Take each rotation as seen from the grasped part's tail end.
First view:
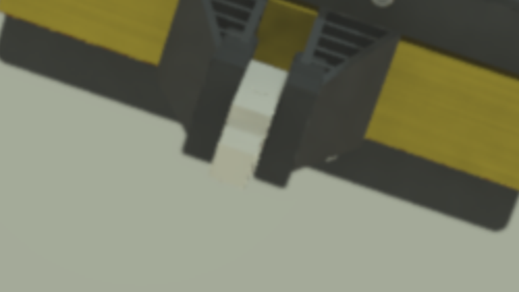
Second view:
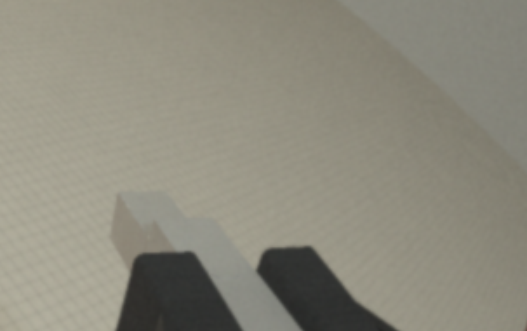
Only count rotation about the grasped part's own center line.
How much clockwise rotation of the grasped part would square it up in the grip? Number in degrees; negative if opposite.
0
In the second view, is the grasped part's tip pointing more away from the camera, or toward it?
away
